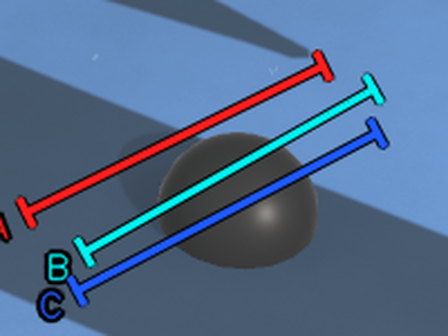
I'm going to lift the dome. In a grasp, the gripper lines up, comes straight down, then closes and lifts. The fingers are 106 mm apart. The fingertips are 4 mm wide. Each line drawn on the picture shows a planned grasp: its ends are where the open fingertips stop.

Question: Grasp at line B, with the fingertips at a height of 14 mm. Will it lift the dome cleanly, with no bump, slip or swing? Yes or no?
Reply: No
